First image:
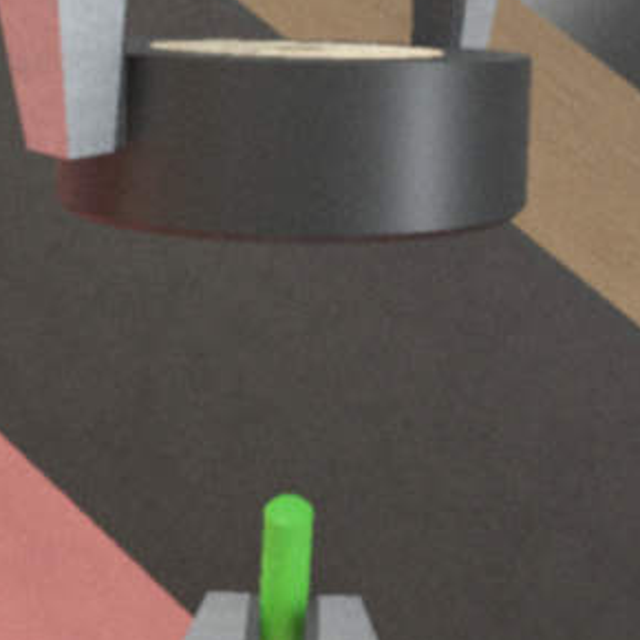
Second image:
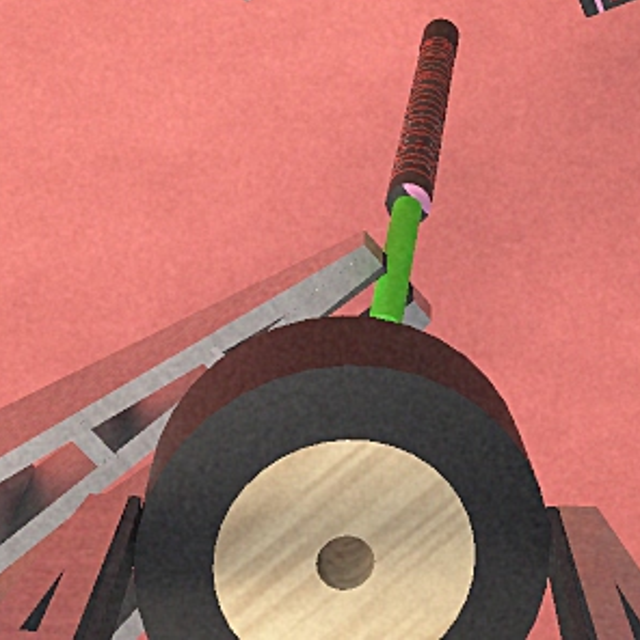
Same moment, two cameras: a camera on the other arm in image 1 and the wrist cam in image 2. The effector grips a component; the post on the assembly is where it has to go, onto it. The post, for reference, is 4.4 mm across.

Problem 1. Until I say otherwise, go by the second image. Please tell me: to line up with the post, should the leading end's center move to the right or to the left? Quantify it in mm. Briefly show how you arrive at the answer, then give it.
Leading end at (339, 492), post at (383, 332)
Gap along the axis ≈ 31.1 mm
Pushed straight on, it lands at (373, 329)
Its miss has a component of 9.9 px to the left
Scale that way ≈ 7.78 px/mm
Offset = 9.9 / 7.78 = 1.3 mm
Answer: 1.3 mm right

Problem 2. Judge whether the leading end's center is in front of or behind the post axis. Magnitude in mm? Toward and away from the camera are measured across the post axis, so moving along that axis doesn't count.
0.1 mm in front

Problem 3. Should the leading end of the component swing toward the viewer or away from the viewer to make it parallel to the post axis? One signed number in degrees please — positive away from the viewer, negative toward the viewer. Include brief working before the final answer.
If it were straight, the component would be seen about 40° from end-on
It's seen about 29° from end-on
Its back end leans 40 - 29 = 11° toward the viewer, so its leading end points away from the viewer
Answer: -11

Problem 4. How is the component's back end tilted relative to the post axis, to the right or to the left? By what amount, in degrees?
8° right

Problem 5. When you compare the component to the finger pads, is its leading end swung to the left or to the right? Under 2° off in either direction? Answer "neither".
left
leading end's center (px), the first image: (293, 201)
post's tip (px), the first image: (289, 504)
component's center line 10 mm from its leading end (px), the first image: (297, 86)
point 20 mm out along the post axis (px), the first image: (299, 313)
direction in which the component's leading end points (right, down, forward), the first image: [-0.03, 1.00, 0.04]
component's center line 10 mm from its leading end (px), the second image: (343, 544)
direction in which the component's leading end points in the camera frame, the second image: [-0.10, -0.14, 0.98]
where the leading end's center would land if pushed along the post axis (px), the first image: (277, 508)
